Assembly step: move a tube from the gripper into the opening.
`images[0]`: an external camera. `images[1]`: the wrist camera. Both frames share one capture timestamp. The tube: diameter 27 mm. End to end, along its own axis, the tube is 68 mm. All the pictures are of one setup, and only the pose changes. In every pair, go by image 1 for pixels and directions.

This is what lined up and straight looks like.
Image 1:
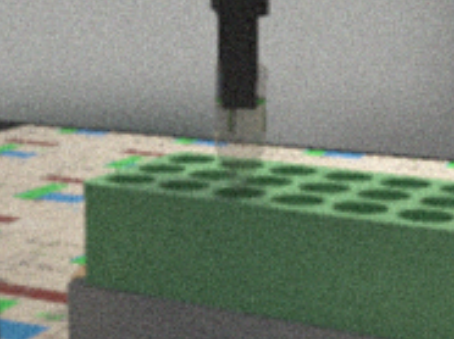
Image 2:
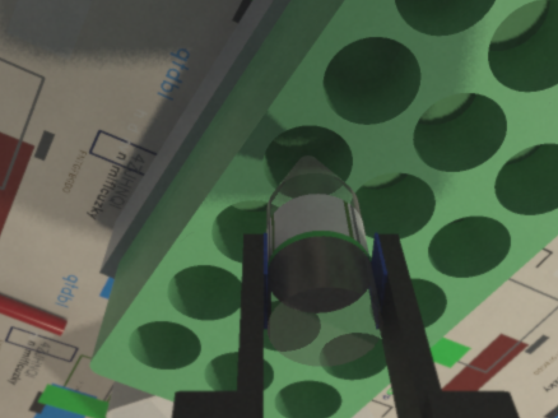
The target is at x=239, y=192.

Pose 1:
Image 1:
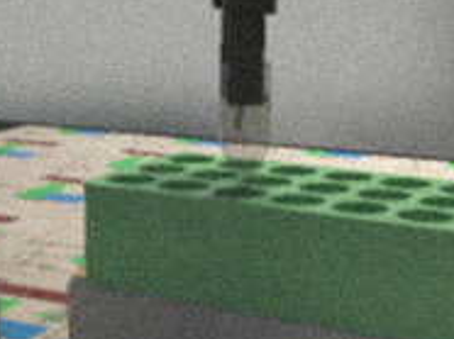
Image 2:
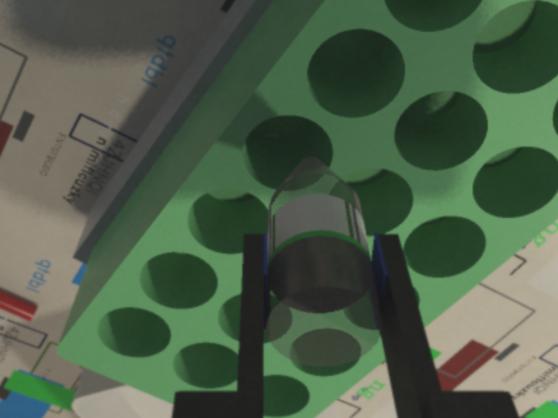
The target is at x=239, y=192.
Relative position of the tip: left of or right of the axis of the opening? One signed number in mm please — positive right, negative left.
2.5
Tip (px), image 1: x=244, y=188
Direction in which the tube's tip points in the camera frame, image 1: [0.00, 0.96, 0.26]

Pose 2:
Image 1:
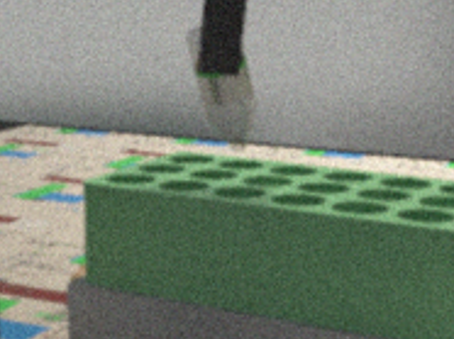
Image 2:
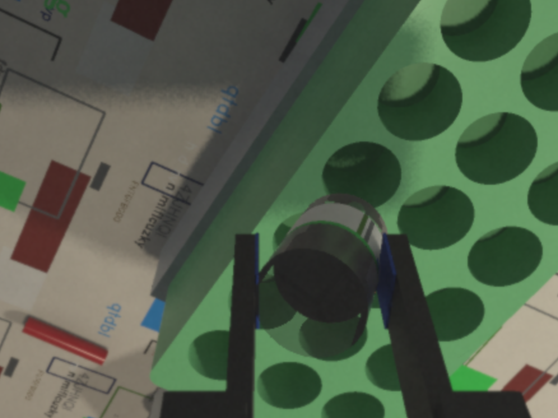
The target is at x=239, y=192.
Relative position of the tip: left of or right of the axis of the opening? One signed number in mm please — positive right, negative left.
-0.3
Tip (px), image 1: x=239, y=149
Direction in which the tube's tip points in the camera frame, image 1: [0.21, 0.82, 0.53]

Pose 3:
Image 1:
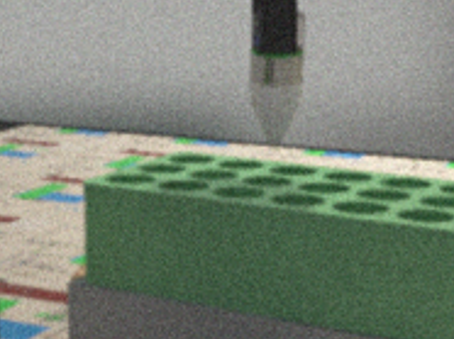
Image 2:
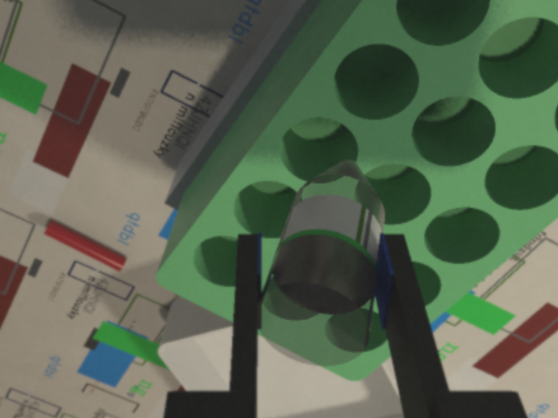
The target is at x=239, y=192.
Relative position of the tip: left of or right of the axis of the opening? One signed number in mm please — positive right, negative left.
18.0
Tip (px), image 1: x=274, y=143
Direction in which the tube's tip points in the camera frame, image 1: [-0.01, 0.92, 0.40]

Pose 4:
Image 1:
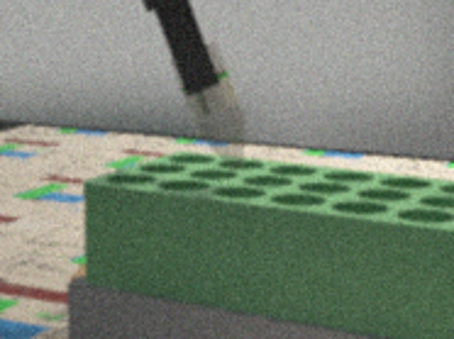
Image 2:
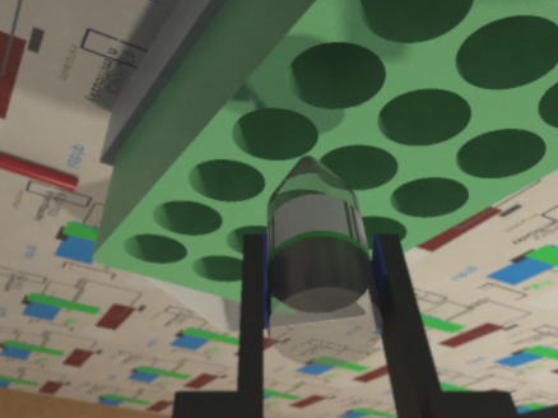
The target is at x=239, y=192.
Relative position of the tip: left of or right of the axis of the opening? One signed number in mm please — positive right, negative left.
-1.2
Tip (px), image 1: x=237, y=167
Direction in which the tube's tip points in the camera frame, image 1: [0.36, 0.91, 0.21]

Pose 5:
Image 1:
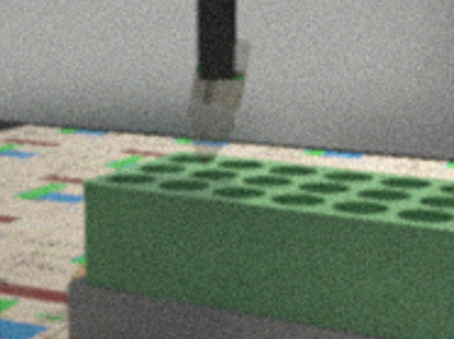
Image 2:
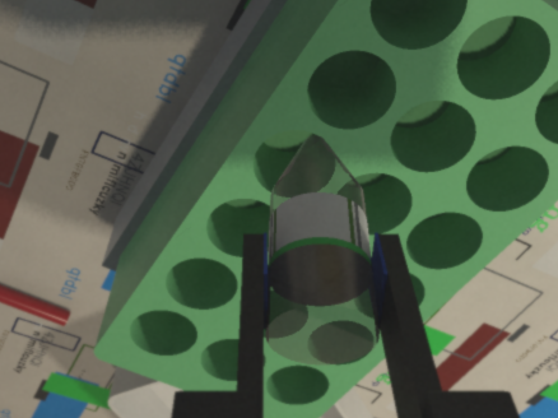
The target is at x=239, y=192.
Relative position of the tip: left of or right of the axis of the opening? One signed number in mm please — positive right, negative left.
-19.4
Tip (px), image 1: x=204, y=163
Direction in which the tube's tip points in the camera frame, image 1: [-0.17, 0.94, 0.28]
